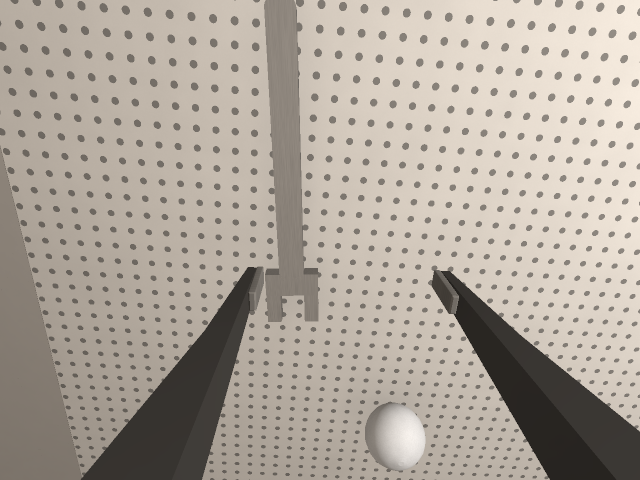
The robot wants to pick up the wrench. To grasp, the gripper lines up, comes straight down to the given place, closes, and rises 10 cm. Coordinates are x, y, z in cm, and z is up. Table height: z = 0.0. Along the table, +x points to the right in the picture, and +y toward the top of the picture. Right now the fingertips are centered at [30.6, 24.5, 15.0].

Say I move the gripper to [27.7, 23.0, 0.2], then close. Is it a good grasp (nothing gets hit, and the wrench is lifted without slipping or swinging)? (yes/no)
yes

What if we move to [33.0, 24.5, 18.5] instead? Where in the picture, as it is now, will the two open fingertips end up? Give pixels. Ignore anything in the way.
[333, 330] and [554, 334]

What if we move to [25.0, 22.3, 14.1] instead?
[134, 311] and [285, 313]

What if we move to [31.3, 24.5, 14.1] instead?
[284, 263] and [442, 266]

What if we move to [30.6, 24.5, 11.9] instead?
[273, 242] and [411, 245]

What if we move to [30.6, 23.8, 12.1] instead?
[273, 257] and [411, 259]

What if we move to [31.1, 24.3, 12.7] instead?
[281, 252] and [425, 255]

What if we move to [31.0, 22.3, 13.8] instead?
[279, 305] and [426, 308]

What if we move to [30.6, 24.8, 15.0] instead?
[263, 266] and [433, 269]
